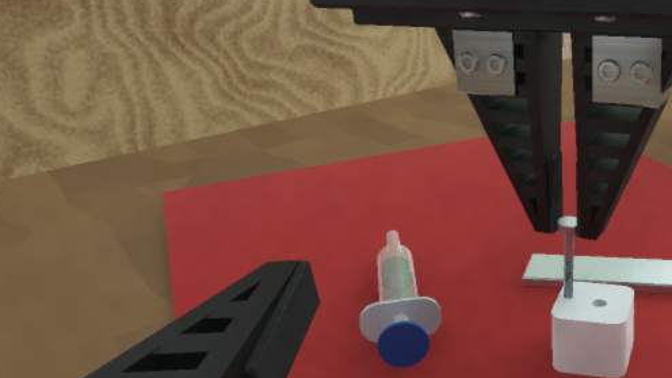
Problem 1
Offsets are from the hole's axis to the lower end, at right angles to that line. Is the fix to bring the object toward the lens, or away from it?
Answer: Toward the lens, 3.7 mm.
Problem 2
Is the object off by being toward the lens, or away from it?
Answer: Away from the lens, 3.7 mm.
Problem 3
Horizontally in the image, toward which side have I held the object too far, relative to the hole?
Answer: The left.
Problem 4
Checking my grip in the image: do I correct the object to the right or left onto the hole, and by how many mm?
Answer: Right, 9.4 mm
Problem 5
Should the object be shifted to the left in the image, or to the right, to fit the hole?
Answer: It should be shifted to the right.
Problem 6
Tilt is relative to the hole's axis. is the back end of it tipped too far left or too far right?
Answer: right
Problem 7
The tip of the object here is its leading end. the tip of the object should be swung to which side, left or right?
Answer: right
